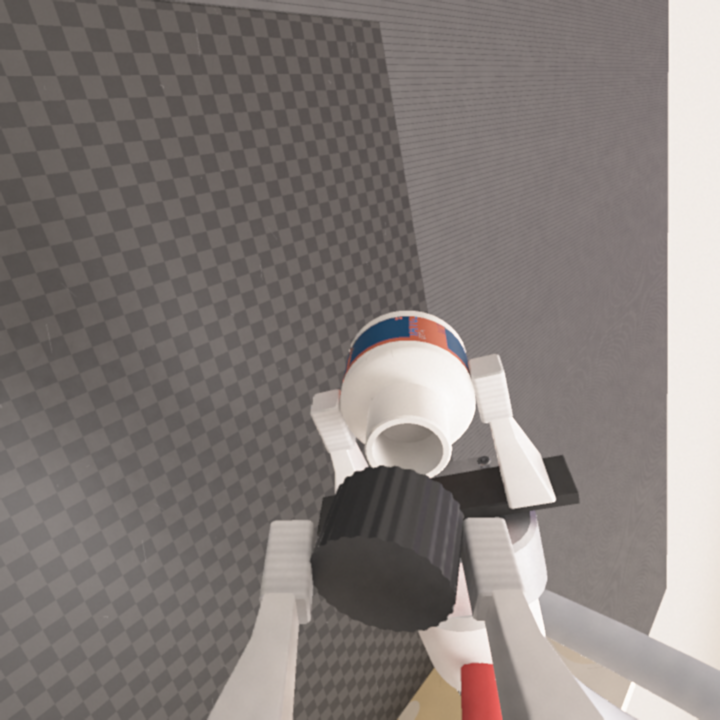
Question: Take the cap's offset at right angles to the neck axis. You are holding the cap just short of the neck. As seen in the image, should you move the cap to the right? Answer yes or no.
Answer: Yes
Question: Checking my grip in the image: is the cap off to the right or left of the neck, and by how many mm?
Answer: Left, 2 mm
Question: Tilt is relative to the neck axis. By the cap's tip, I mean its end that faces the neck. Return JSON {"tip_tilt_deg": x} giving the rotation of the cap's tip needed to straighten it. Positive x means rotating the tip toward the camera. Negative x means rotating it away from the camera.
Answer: {"tip_tilt_deg": -2}
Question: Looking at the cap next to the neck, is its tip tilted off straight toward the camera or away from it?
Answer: Its tip is tilted off toward the camera.
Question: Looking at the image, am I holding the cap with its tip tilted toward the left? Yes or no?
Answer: No
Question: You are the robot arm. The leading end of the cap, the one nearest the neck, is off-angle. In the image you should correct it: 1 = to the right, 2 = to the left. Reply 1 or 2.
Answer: 2
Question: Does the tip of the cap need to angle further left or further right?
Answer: Further left
